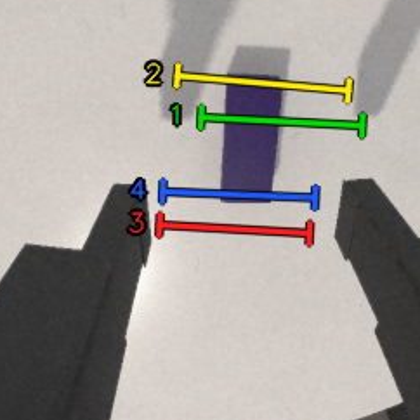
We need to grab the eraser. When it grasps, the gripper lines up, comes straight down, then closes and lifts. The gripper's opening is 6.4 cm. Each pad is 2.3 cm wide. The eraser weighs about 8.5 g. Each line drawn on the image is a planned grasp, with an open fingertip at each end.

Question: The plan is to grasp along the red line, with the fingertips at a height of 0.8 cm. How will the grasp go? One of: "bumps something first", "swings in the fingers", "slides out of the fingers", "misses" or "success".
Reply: misses
